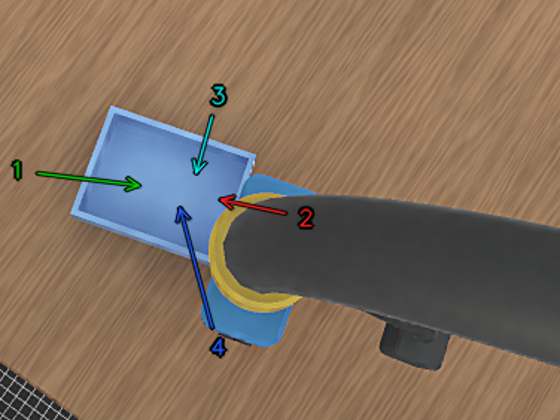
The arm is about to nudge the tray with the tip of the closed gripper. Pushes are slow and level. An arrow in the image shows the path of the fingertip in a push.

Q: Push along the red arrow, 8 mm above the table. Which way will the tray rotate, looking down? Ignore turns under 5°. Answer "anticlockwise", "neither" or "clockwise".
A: neither
